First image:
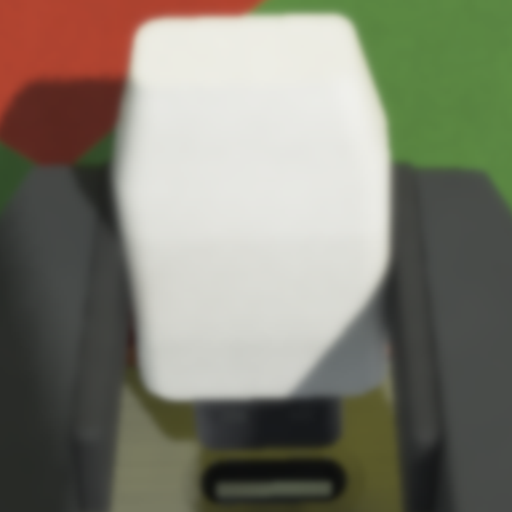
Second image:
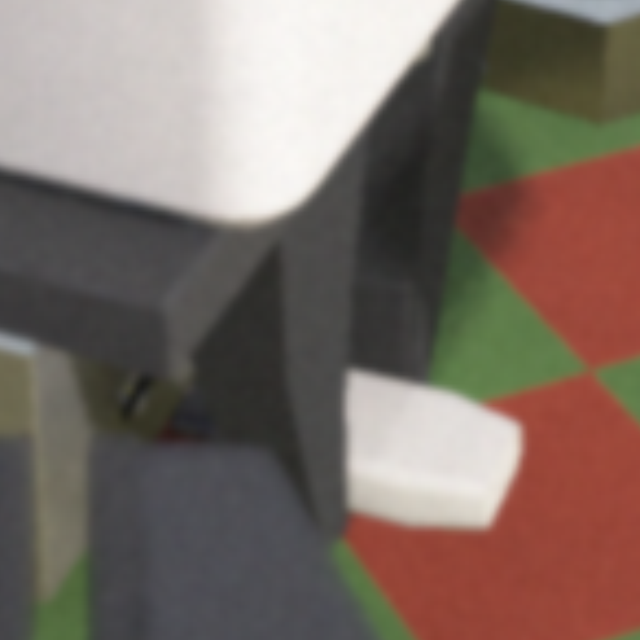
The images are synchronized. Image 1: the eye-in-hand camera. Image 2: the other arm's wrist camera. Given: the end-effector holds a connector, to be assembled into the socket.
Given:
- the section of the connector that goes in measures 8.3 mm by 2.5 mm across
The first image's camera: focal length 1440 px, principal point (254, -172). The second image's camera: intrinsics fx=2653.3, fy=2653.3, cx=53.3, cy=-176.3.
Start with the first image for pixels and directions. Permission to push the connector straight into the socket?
Yes. It's lined up and straight, so push it straight in.
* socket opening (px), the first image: (273, 481)
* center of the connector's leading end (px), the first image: (269, 432)
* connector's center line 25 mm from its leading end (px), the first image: (248, 109)
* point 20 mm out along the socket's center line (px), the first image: (257, 249)
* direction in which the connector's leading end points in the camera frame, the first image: [0.05, 0.83, 0.55]
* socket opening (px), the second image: (139, 387)
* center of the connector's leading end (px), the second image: (188, 399)
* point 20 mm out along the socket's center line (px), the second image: (352, 439)
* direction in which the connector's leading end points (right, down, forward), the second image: [-0.90, -0.14, 0.40]
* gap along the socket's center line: 4.7 mm
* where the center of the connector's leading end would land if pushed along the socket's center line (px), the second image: (139, 387)
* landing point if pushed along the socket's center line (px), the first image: (273, 480)
